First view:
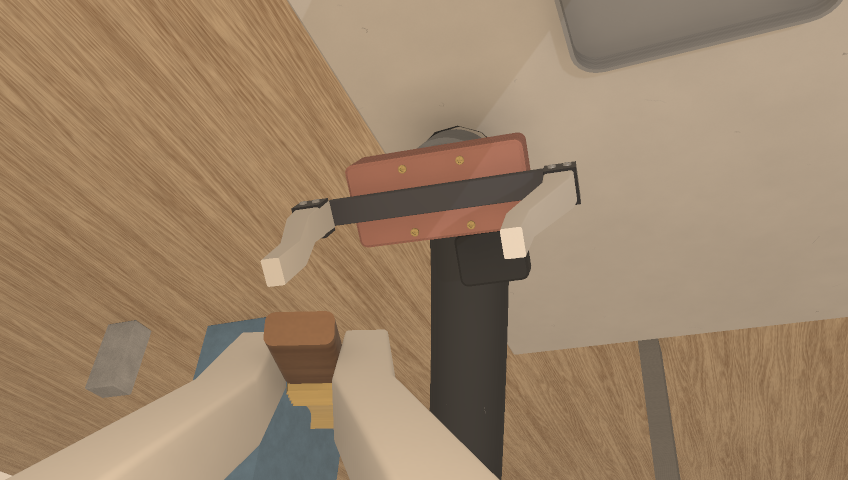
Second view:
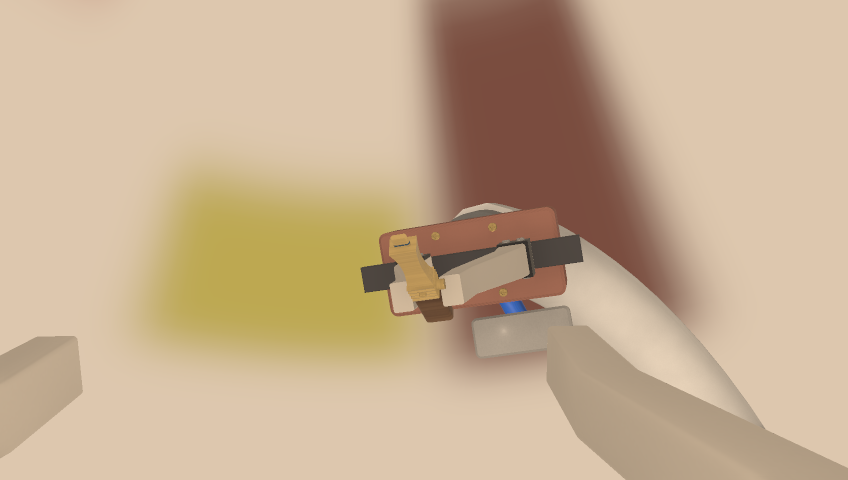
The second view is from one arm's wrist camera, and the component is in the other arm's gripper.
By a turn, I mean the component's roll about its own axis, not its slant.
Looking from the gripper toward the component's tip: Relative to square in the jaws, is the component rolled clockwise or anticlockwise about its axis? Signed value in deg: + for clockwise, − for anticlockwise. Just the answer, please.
0.0
